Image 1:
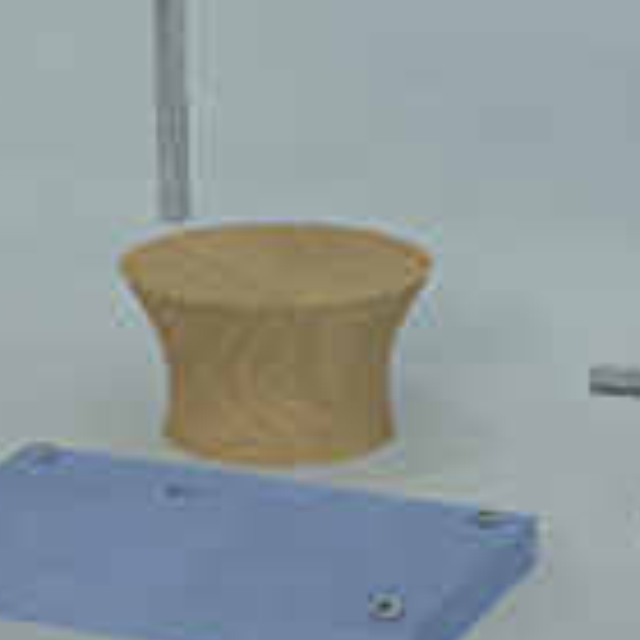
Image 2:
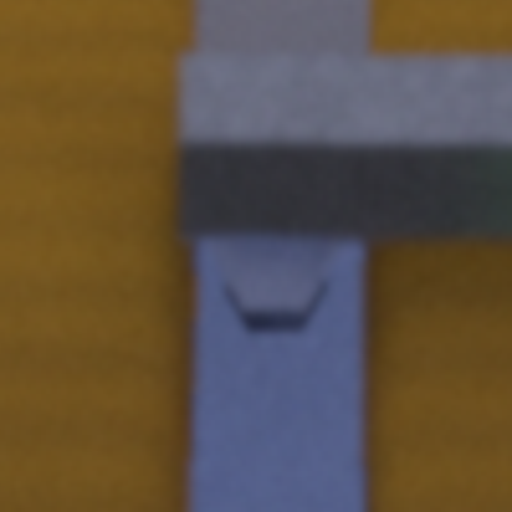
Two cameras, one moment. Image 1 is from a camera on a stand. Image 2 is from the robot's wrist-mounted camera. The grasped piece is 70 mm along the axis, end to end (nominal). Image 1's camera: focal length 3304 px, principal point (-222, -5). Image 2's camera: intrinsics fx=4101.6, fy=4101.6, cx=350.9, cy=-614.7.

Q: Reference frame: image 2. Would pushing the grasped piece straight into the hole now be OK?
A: Yes. It's lined up and straight, so push it straight in.
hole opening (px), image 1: (182, 490)
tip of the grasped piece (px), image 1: (174, 219)
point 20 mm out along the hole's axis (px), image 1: (178, 367)
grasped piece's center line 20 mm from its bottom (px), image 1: (171, 92)
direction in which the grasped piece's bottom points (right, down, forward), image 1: [0.05, 0.98, 0.19]
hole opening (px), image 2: (275, 285)
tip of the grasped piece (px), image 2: (274, 252)
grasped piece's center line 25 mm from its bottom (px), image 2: (277, 224)
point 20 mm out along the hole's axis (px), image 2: (275, 271)
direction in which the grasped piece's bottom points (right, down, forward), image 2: [-0.02, 0.25, 0.97]
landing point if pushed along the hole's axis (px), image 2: (275, 286)
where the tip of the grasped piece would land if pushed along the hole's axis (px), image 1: (181, 490)
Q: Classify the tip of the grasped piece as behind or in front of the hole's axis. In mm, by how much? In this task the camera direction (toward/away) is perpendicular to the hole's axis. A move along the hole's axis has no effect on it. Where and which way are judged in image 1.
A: 0.1 mm in front
